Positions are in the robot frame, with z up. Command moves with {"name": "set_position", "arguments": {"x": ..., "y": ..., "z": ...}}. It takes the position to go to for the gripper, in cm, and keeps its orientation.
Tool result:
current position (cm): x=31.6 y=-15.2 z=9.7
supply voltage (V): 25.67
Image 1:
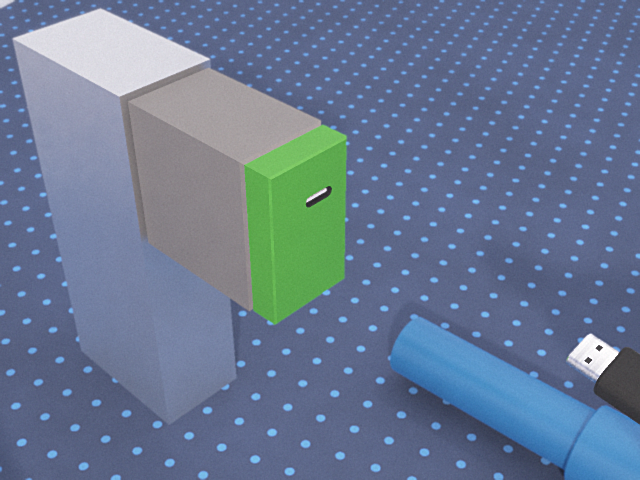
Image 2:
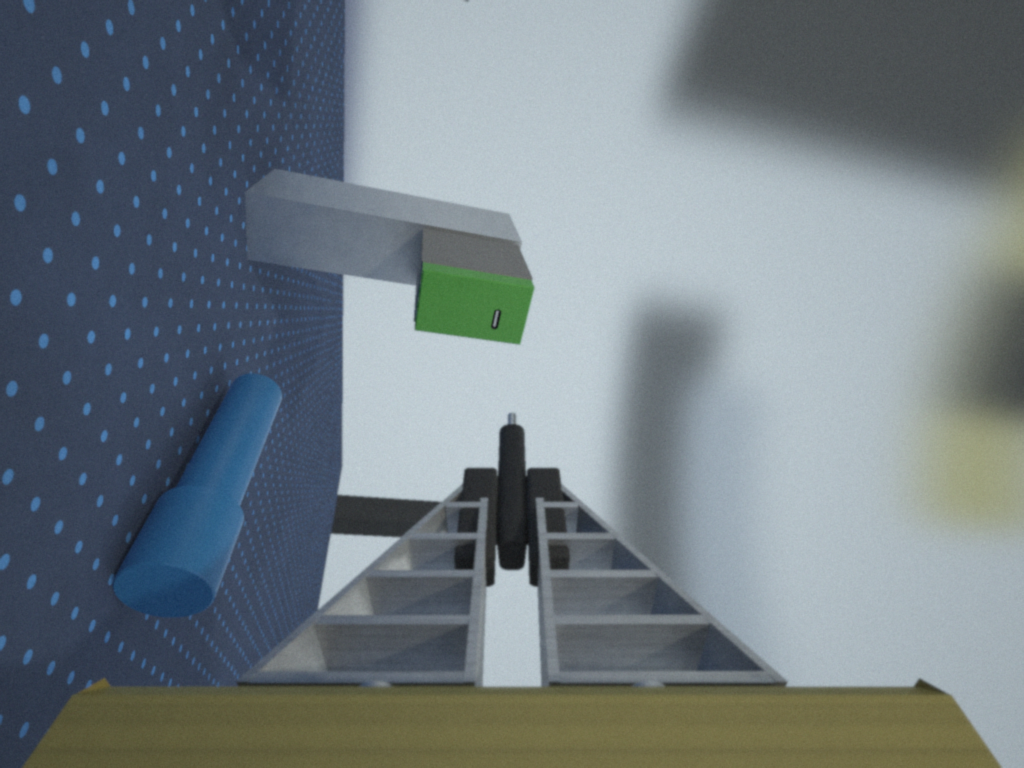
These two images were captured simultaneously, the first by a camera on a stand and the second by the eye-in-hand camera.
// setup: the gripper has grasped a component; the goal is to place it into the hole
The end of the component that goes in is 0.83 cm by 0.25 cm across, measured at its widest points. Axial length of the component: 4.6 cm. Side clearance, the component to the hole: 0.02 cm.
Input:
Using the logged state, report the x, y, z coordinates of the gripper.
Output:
x=31.6 y=-15.2 z=9.7

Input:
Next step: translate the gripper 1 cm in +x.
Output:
{"name": "set_position", "arguments": {"x": 32.6, "y": -15.2, "z": 9.7}}
